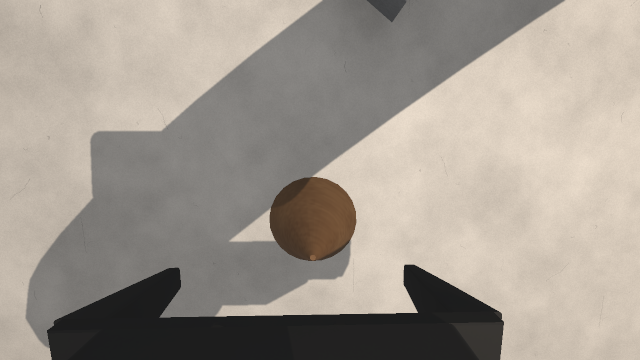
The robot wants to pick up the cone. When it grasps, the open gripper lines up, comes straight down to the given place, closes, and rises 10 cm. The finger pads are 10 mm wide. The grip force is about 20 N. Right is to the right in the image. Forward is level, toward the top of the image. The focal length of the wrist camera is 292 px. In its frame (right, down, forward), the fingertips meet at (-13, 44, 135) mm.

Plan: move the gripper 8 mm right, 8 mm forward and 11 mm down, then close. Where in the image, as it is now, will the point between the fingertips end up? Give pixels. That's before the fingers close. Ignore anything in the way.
(310, 250)

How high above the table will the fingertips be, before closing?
51 mm

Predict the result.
It's held firmly, and lifts cleanly.

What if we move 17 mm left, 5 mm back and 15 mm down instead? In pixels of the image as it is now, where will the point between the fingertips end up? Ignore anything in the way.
(261, 271)

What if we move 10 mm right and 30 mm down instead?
(313, 250)

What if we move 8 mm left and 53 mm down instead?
(285, 236)

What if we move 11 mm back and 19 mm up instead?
(290, 323)

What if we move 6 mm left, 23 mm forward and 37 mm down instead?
(286, 207)

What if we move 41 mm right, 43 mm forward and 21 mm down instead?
(374, 177)

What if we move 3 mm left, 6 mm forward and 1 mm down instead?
(285, 263)

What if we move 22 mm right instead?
(340, 275)
